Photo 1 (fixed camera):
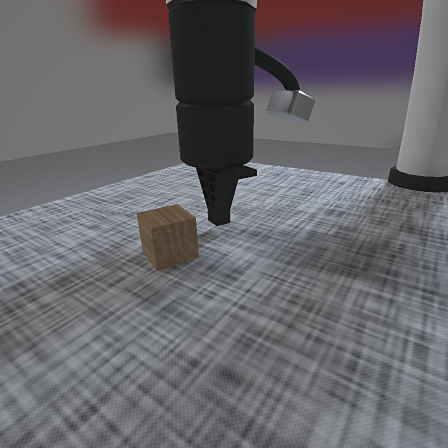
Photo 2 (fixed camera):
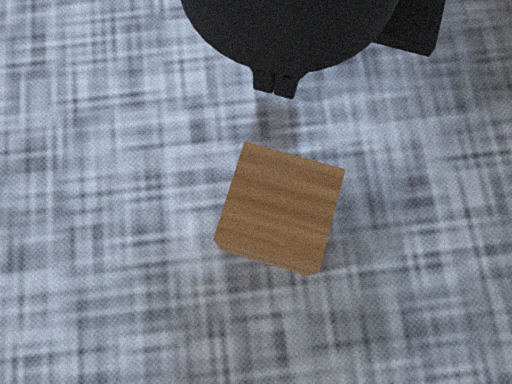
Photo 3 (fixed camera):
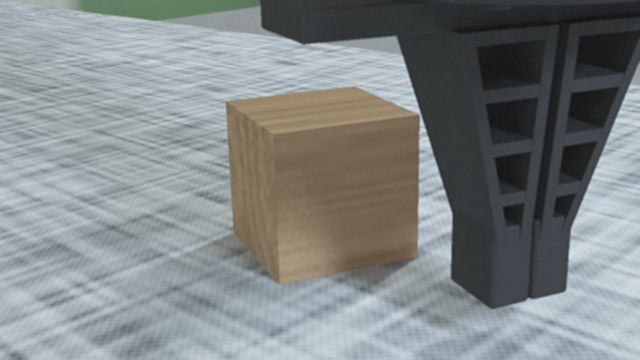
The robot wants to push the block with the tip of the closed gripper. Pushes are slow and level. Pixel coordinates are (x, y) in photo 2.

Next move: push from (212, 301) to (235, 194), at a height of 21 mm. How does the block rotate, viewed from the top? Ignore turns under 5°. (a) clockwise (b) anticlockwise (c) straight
a
